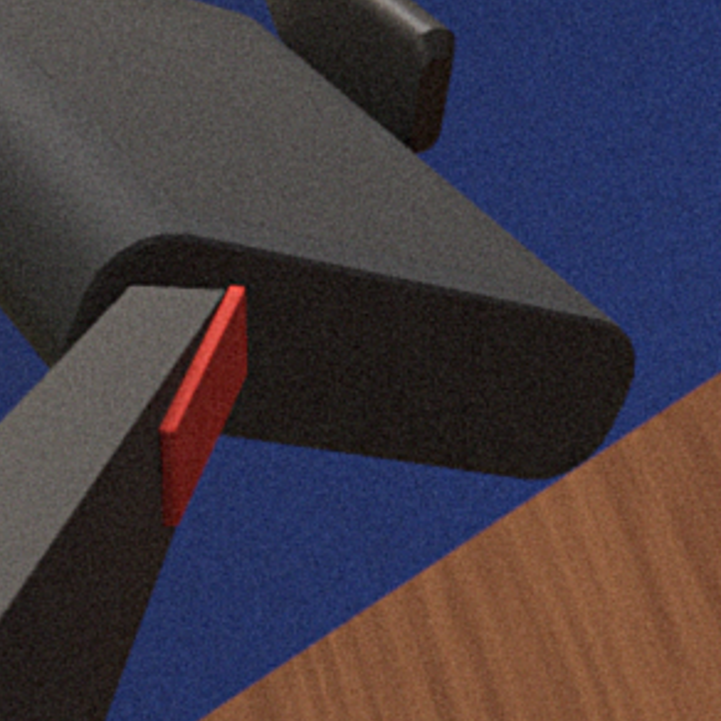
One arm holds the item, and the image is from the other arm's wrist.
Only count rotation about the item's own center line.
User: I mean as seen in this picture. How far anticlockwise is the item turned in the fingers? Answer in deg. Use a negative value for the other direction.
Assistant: -18

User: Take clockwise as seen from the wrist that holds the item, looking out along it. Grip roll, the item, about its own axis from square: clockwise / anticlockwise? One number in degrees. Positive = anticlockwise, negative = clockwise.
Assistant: 18
